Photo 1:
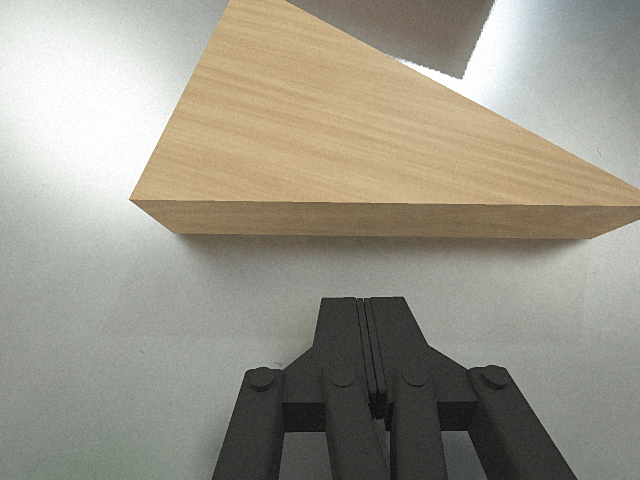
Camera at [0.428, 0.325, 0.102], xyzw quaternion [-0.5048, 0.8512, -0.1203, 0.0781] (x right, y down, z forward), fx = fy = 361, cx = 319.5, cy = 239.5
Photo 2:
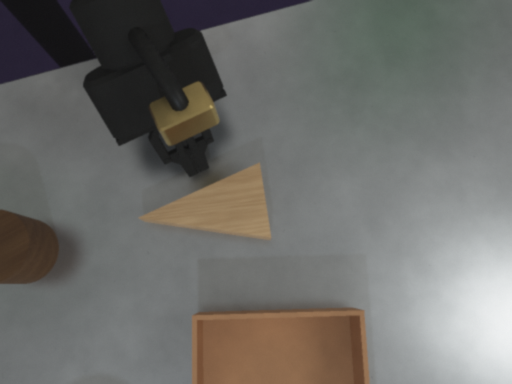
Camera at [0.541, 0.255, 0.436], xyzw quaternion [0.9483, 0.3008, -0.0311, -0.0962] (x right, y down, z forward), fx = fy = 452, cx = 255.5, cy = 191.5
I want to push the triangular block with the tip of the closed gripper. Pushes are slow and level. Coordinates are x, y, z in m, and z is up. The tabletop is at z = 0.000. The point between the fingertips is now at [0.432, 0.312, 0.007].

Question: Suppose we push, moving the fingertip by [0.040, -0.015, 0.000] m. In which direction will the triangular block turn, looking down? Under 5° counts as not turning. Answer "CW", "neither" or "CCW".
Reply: neither

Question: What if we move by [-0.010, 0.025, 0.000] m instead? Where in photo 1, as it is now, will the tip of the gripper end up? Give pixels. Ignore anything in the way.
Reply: [296, 395]

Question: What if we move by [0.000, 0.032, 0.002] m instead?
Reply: [248, 374]
